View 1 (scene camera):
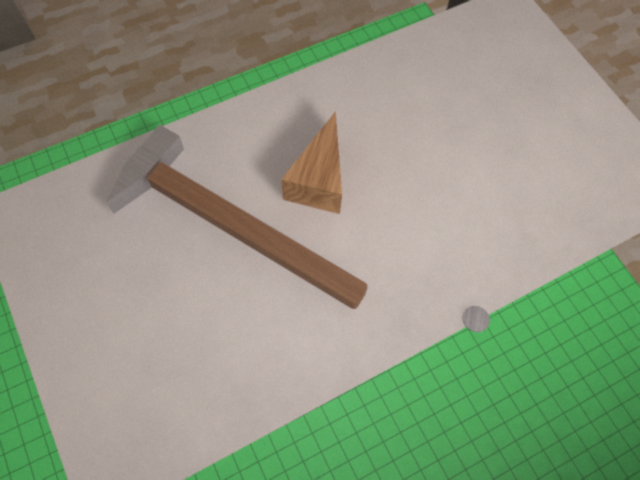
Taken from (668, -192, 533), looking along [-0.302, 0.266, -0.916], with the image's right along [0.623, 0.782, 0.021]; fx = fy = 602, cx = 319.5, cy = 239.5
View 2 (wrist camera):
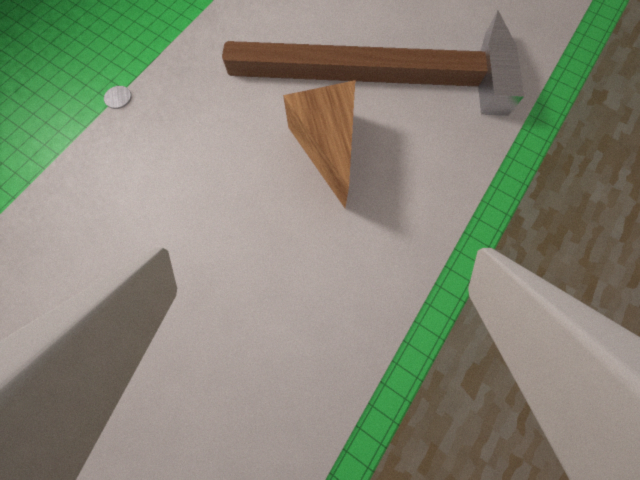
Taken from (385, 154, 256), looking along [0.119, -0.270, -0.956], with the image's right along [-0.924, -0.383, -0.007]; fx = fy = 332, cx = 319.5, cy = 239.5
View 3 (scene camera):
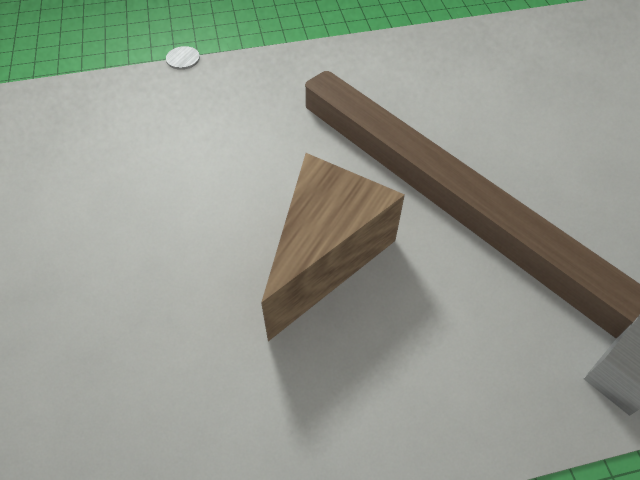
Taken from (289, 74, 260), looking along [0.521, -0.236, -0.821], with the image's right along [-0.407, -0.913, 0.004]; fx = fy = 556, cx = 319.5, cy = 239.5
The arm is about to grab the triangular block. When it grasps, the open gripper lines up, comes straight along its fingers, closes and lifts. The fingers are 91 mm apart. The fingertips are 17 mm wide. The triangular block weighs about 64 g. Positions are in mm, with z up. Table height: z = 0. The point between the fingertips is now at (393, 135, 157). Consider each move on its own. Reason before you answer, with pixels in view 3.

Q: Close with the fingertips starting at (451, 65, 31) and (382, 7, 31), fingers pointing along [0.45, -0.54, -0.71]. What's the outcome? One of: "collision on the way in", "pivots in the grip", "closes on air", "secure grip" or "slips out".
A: Open fingertips: (201, 252) and (371, 326)
Their height above the table: 31 mm
Way in: clear.
The fingers overlap it by 19 mm from their tips.
Width at the pads: 13 mm
Once gripped, the pads press on it about 20° from head-on.
Weight: about 64 g
Center of mass: (325, 235)
The pads can hold that.
Answer: secure grip

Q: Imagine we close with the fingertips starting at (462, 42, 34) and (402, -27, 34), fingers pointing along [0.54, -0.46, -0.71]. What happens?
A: Open fingertips: (237, 218) and (413, 261)
Their height above the table: 34 mm
Way in: clear.
The fingers overlap it by 19 mm from their tips.
Width at the pads: 34 mm
Once gripped, the pads press on it about 20° from head-on.
Weight: about 64 g
Center of mass: (325, 235)
The pads can hold that.
Answer: It's held firmly, and lifts cleanly.

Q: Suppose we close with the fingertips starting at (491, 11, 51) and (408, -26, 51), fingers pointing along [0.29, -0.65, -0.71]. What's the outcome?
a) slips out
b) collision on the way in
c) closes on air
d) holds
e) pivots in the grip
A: Open fingertips: (271, 138) and (411, 233)
Their height above the table: 51 mm
Way in: clear.
Between the pads: nothing. They close 5 mm short of it.
Answer: c

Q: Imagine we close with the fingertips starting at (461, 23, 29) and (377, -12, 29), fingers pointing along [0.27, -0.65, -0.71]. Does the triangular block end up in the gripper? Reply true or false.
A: Open fingertips: (274, 213) and (411, 322)
Their height above the table: 29 mm
Way in: clear.
The fingers overlap it by 26 mm from their tips.
Width at the pads: 33 mm
Once gripped, the pads press on it about 20° from head-on.
Weight: about 64 g
Center of mass: (325, 235)
The pads can hold that.
Answer: true

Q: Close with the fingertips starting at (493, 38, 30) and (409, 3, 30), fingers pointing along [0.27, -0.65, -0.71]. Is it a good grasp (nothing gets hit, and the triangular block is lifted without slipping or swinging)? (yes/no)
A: Open fingertips: (226, 178) and (350, 276)
Their height above the table: 30 mm
Way in: clear.
The fingers overlap it by 25 mm from their tips.
Width at the pads: 31 mm
Once gripped, the pads press on it about 20° from head-on.
Weight: about 64 g
Center of mass: (325, 235)
The pads can hold that.
Answer: yes
